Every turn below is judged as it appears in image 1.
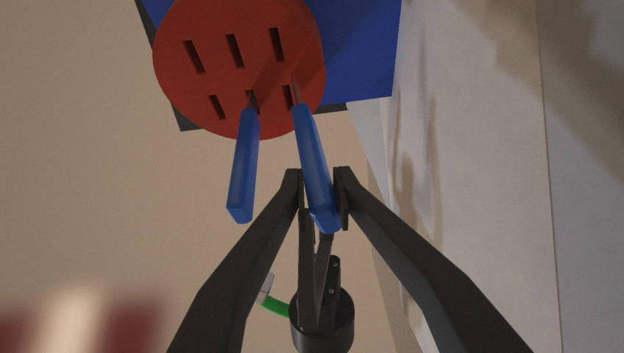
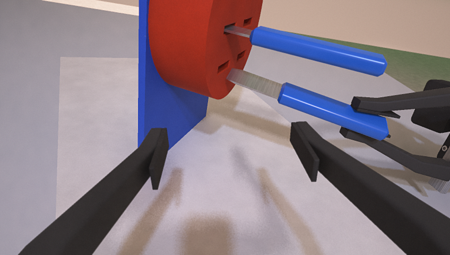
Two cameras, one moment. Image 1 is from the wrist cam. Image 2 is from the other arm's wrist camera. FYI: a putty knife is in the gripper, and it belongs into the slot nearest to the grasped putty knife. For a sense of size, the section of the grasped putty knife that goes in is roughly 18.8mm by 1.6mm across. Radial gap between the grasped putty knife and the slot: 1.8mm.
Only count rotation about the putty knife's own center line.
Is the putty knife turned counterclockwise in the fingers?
yes
